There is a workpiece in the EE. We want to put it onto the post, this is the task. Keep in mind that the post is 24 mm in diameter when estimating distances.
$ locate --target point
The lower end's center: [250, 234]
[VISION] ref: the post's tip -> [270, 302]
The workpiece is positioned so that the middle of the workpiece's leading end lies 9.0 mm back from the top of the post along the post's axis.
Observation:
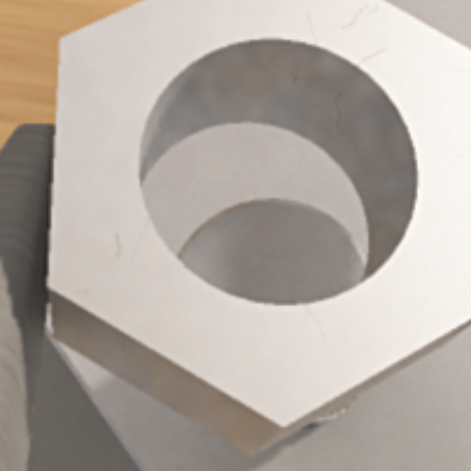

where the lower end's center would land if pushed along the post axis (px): [256, 249]

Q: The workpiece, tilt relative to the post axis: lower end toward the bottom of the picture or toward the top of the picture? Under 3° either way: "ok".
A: down
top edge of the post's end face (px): [270, 203]

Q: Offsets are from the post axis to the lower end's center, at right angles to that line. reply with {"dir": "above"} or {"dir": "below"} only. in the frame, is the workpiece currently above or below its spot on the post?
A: {"dir": "above"}
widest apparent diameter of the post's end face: 203 px
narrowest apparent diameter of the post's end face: 200 px

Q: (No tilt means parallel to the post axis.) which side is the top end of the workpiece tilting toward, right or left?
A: right

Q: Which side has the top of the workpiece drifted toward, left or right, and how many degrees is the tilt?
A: Right, 12°
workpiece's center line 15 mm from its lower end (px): [271, 187]
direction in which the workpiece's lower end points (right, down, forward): [-0.14, 0.32, 0.94]
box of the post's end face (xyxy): [169, 203, 371, 404]
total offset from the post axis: 5.9 mm
